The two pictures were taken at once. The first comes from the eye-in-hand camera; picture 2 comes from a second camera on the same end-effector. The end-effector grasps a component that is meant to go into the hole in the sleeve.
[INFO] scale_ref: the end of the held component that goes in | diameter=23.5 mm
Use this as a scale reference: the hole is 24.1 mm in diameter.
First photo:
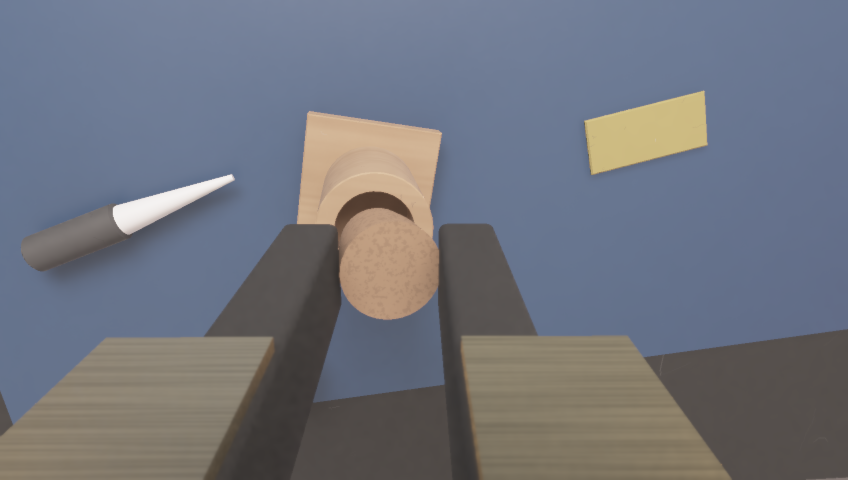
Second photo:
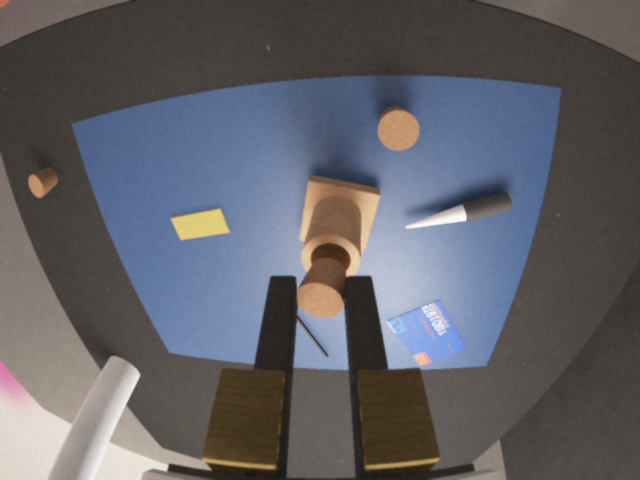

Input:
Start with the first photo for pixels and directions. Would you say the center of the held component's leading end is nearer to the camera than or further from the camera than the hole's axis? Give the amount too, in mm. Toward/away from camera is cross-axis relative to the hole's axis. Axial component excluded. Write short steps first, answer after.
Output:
The first photo: leading end at [376, 243], hole at [374, 230]
The second photo: leading end at [328, 272], hole at [330, 260]
Let g be the gap along the axis, d the offset away from the first photo's camera, and s the offset to the right in the first photo
s ≈ 0.0 mm
In the first photo it looks 3.7 mm out along the axis: 0.29 g + 0.96 d = 3.7
In the second photo it looks 7.0 mm out along the axis: 0.61 g - 0.78 d + 0.16 s = 7.0
Solving: g = 11.8 mm, d = 0.3 mm
=> Further, 0.3 mm

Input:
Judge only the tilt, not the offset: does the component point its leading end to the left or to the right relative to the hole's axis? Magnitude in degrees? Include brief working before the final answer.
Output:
Leading end at [376, 243]
20 mm back along its center line: [389, 267]
If it were straight, that would be at [380, 269]
The difference has a component of 9.4 px to the right
At about 4.1 px/mm, that's 9.4 / 4.1 = 2.3 mm
Its back end leans asin(2.3 / 20) = 7° that way, so its leading end points to the left
=> Left, 7 degrees
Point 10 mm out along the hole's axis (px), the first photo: [376, 241]
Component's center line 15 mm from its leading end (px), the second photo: [322, 290]
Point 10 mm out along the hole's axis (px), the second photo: [328, 270]
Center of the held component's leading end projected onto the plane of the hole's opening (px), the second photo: [330, 259]
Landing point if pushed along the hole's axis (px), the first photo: [374, 231]
